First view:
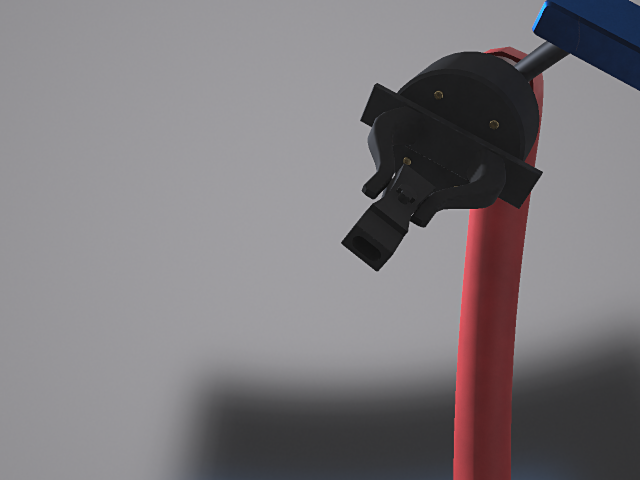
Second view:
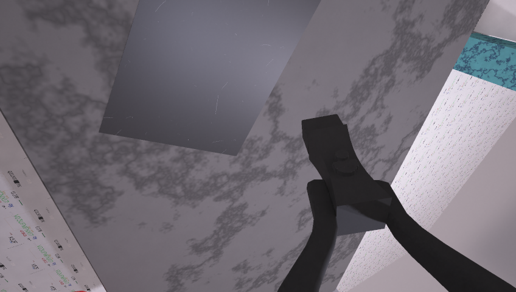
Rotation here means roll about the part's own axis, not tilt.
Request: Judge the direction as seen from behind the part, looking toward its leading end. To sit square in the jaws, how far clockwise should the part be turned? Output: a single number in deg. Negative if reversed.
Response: 11
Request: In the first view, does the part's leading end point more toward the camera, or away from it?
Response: Toward
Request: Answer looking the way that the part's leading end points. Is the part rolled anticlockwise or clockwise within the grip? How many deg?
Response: Anticlockwise, 11°
